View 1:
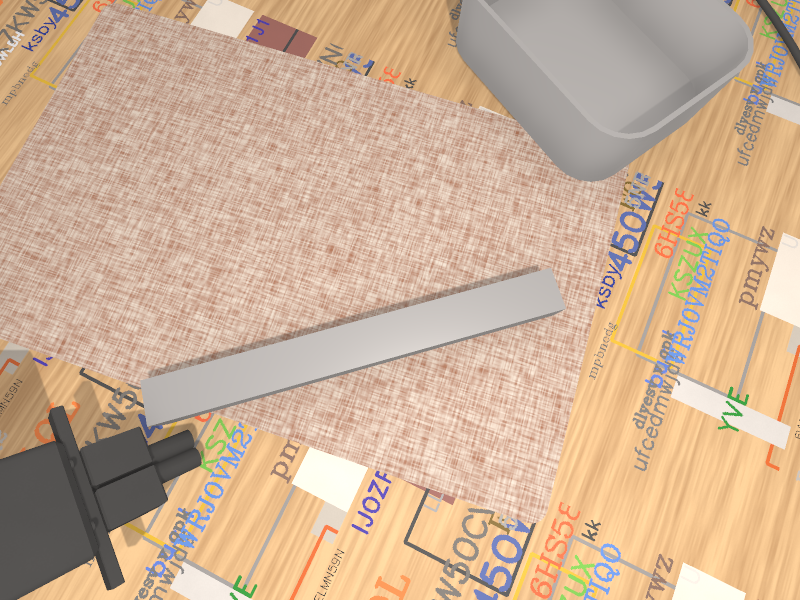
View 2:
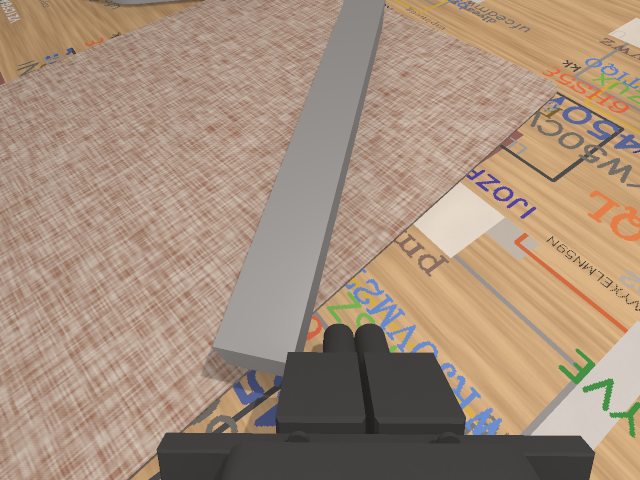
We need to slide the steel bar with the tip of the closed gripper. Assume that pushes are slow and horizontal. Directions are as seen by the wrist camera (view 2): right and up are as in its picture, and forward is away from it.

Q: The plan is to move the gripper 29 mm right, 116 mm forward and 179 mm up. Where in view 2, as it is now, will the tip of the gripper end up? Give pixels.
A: (379, 46)

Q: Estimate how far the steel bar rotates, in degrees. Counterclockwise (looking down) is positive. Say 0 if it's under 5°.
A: 0
